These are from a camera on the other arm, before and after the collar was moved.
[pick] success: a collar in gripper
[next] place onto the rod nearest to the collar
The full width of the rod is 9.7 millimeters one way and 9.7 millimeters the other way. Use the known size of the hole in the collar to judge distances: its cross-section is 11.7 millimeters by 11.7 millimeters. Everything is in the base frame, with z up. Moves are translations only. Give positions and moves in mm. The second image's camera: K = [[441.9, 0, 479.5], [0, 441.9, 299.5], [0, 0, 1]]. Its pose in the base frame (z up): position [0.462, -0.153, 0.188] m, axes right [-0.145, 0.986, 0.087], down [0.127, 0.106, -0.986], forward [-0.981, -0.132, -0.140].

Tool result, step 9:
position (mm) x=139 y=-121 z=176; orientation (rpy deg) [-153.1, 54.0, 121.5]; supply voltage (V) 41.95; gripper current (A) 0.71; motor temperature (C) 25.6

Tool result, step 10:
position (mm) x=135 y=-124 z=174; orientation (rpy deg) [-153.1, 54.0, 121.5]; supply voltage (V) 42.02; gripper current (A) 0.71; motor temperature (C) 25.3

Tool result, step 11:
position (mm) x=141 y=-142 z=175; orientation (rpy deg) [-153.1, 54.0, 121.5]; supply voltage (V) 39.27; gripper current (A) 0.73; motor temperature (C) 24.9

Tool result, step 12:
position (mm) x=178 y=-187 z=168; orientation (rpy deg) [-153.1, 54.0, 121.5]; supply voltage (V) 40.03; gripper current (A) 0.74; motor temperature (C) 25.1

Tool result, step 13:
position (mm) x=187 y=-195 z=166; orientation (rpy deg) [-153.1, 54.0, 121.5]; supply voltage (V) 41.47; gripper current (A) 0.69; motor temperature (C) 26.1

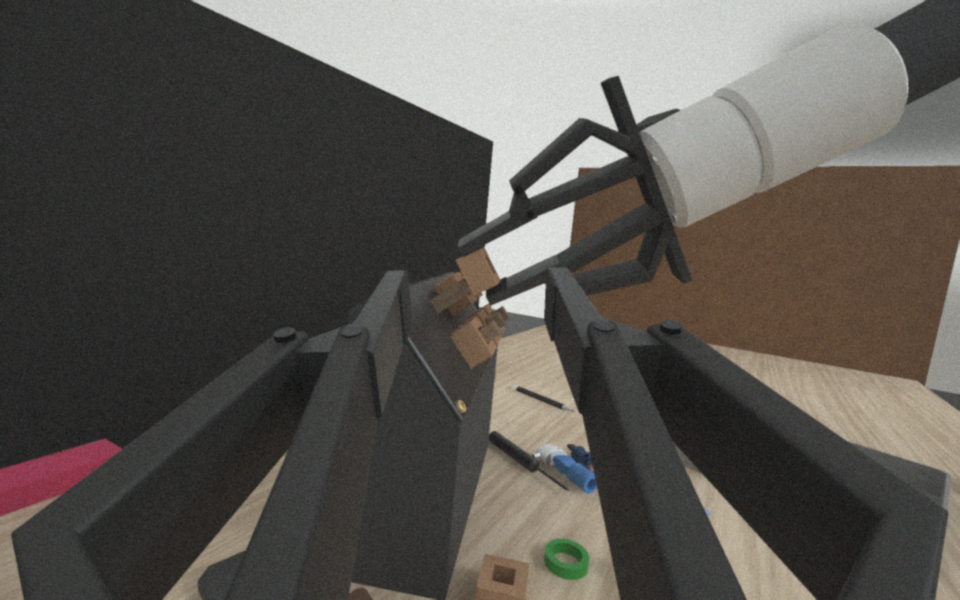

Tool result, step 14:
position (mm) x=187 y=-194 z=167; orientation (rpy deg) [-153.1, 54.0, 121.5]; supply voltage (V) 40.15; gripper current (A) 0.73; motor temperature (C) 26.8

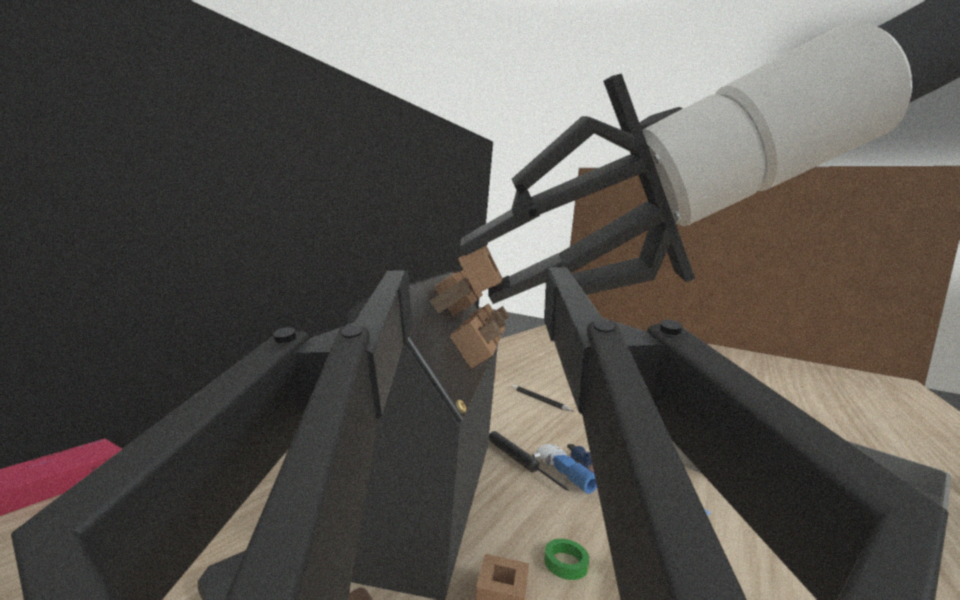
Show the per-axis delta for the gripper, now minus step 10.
x=52 y=-70 z=-7
